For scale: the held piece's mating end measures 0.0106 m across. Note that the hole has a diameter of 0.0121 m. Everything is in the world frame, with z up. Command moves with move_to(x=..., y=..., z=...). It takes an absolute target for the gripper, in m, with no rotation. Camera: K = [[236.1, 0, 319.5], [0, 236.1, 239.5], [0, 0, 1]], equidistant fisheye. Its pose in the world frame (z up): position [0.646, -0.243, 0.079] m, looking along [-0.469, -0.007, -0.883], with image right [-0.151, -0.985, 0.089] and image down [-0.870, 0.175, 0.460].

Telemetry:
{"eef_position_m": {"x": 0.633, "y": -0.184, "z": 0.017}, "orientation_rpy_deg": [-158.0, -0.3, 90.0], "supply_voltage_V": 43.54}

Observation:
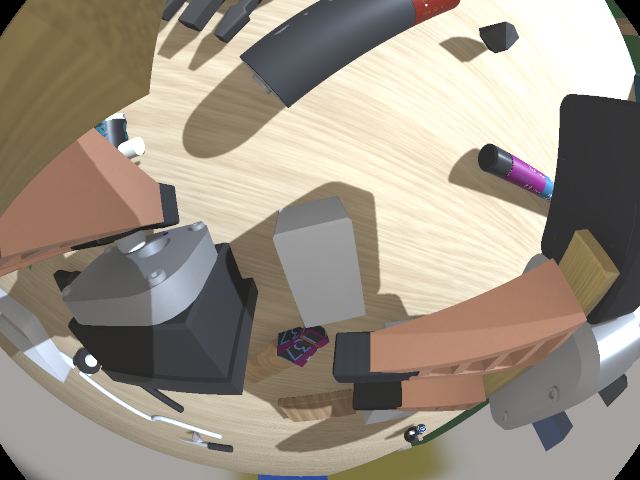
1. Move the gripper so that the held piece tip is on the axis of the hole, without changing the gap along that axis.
move_to(x=0.633, y=-0.193, z=0.018)
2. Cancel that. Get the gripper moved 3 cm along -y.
move_to(x=0.633, y=-0.214, z=0.017)
